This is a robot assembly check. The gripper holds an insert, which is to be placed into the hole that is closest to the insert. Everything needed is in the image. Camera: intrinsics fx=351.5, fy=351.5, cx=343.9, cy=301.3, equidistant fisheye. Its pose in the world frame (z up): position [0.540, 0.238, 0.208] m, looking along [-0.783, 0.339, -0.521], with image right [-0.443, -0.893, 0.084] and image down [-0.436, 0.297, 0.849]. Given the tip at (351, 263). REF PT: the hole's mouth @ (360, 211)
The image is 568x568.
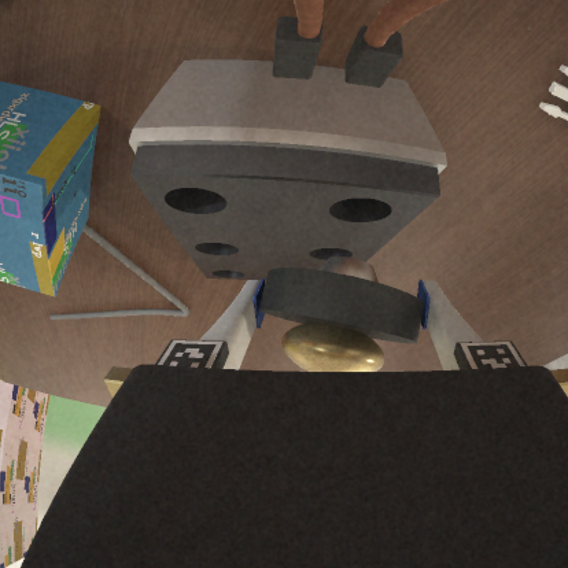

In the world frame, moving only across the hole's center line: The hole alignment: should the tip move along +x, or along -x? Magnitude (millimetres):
-x, 3 mm
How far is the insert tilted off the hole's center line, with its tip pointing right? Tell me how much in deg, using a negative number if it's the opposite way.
+12
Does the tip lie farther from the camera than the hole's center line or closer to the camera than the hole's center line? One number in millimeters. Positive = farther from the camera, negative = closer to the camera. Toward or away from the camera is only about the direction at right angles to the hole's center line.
-2
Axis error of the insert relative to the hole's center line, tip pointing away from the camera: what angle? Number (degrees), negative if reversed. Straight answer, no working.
0
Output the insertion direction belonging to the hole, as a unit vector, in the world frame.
[0.32, -0.25, -0.91]
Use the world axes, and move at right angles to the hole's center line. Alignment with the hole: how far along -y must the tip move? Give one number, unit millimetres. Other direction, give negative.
+3
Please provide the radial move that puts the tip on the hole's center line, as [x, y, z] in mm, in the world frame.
[-3.3, -2.6, -0.5]
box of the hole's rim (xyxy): [329, 198, 391, 222]
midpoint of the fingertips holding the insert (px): (341, 293)
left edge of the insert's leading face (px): (329, 259)
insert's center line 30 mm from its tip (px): (334, 343)
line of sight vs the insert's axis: 76°
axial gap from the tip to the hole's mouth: 22 mm
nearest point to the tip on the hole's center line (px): (361, 265)
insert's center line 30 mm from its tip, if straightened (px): (351, 344)
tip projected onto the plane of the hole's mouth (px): (351, 209)
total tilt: 12°
